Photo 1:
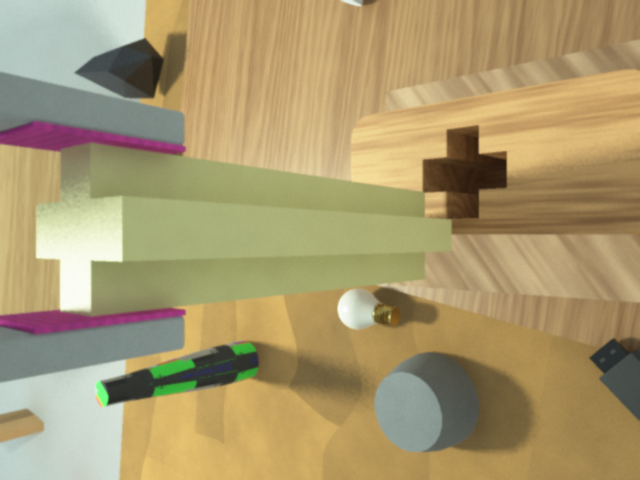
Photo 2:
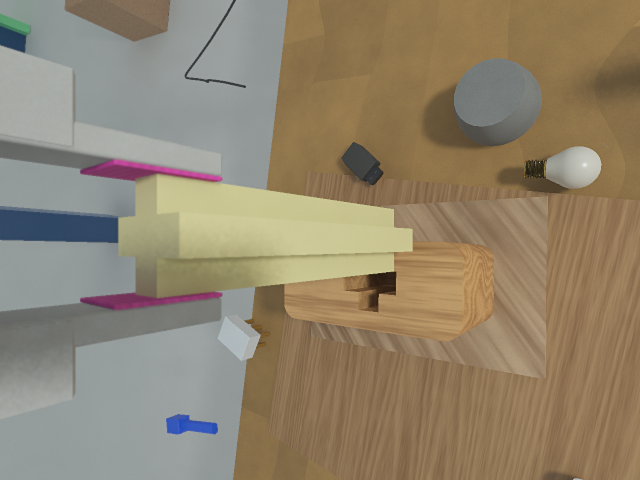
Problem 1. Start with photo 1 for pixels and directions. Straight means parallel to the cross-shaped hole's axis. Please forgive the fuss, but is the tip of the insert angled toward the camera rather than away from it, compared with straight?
No
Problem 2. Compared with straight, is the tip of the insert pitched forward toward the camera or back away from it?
The tip is pitched back away from the camera.
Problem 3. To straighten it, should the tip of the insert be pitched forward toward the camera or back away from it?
The tip should be pitched forward toward the camera.
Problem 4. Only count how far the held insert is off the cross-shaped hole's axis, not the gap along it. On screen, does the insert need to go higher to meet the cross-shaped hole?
Yes
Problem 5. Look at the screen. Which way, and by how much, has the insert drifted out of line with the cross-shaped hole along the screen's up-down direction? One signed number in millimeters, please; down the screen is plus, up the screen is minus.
+25.8 mm
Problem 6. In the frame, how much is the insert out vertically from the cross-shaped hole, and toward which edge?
25.8 mm, toward the bottom edge
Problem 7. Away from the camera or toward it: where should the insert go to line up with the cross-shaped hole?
Toward it
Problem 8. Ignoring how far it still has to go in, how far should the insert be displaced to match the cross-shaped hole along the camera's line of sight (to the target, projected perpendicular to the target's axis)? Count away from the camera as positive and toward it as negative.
-13.5 mm
